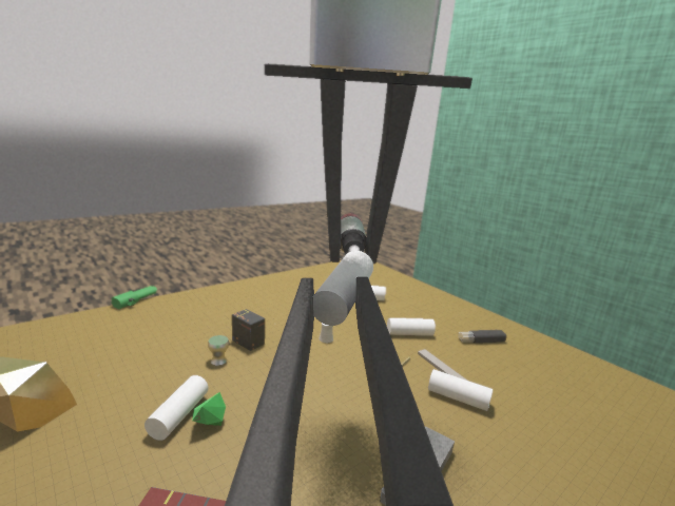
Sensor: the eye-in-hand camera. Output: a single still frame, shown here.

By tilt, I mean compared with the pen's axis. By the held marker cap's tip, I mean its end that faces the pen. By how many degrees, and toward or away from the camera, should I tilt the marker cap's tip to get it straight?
3.7 degrees, toward the camera.

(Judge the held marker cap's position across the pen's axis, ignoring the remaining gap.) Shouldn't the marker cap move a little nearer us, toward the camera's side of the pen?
No

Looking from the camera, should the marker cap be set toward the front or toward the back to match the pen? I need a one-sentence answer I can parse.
It should be set toward the back.

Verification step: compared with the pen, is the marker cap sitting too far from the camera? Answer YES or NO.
NO

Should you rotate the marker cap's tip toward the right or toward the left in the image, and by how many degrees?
Toward the left, 19.5°
